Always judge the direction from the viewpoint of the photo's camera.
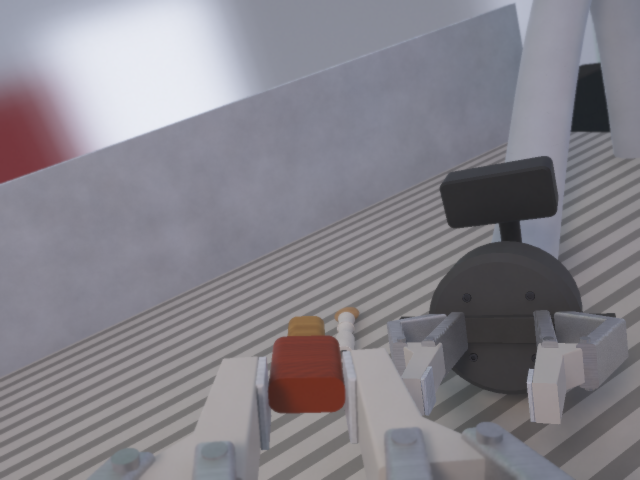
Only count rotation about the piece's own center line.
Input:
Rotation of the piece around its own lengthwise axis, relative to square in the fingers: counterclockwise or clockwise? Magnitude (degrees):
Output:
clockwise, 2 deg
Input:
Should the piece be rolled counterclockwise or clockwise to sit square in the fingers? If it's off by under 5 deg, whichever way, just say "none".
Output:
none
